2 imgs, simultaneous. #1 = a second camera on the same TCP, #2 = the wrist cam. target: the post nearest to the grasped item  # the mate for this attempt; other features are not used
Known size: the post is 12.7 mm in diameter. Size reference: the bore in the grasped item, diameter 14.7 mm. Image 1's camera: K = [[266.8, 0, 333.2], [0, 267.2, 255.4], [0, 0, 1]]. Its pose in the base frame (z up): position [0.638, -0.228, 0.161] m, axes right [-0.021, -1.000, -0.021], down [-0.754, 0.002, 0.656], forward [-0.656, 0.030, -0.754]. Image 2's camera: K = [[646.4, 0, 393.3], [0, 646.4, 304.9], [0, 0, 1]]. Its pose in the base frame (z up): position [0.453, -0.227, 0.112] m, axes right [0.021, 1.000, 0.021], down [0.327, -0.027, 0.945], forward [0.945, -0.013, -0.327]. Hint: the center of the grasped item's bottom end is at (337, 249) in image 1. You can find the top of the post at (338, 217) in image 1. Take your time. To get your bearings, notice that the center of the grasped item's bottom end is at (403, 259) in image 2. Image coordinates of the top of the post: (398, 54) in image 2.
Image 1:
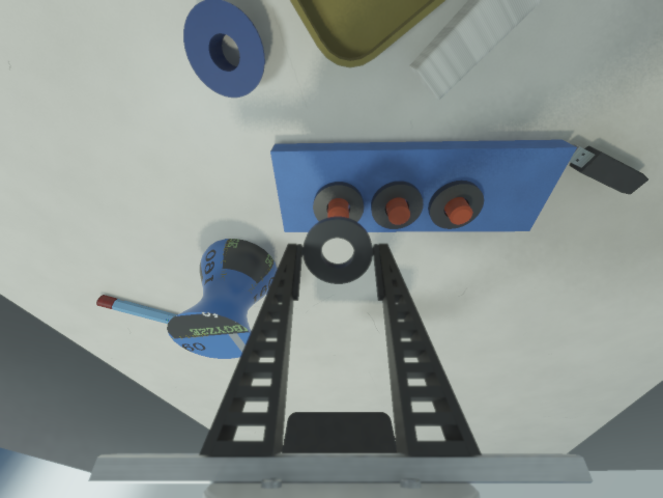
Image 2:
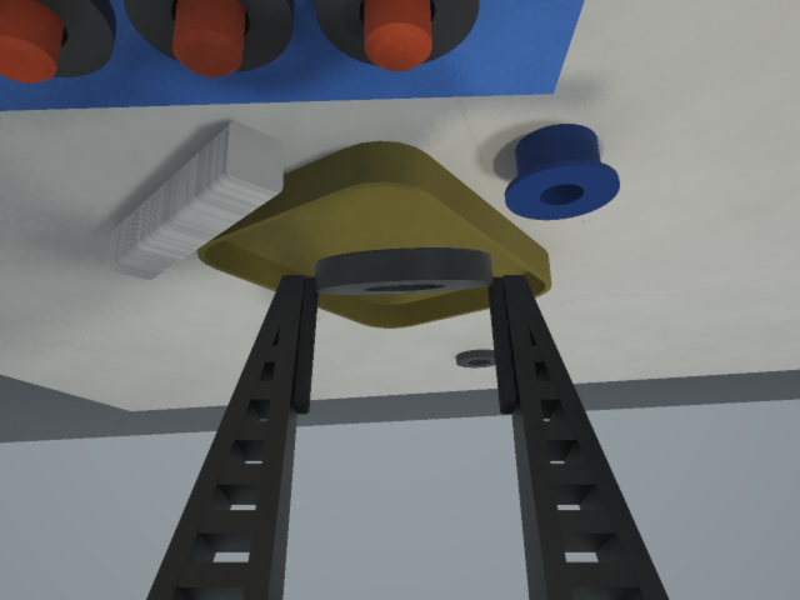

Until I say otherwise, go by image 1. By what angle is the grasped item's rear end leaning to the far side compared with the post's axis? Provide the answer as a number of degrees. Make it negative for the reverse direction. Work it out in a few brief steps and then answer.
Leading end at (337, 249)
10 mm back along its center line: (337, 258)
If it were straight, that would be at (337, 263)
The difference has a component of 4.9 px to the near side
At about 1.73 px/mm, that's 4.9 / 1.73 = 2.8 mm
Its rear end leans asin(2.8 / 10) = 16° that way, so its leading end points to the far side
Final answer: -16

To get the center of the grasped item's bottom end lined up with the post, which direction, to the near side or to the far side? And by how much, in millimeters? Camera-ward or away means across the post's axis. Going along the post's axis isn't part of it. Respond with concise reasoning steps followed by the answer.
Image 1: leading end at (337, 249), post at (338, 217)
Image 2: leading end at (403, 259), post at (398, 54)
Let g be the gap along the axis, d the offset away from image 1's camera, and s the offset to the right in image 1
s ≈ 0.0 mm
In image 1 it looks 14.4 mm out along the axis: 0.54 g + 0.84 d = 14.4
In image 2 it looks 34.3 mm out along the axis: 0.76 g - 0.65 d - 0.02 s = 34.3
Solving: g = 38.6 mm, d = -7.7 mm
Final answer: 7.7 mm to the far side

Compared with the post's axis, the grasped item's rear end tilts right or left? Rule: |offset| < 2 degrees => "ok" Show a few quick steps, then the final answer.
Leading end at (337, 249)
10 mm back along its center line: (337, 258)
If it were straight, that would be at (337, 263)
The difference has a component of 0.5 px left
At about 2.33 px/mm, that's 0.5 / 2.33 = 0.2 mm
Its rear end leans asin(0.2 / 10) = 1° that way, so its leading end points right
Final answer: ok
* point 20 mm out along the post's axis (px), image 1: (337, 238)
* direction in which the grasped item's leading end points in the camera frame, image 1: [0.04, -0.42, 0.91]
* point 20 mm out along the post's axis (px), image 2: (401, 146)
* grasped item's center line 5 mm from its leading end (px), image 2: (404, 287)
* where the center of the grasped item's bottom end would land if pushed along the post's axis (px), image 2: (398, 81)
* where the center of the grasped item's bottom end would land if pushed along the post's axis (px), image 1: (338, 206)
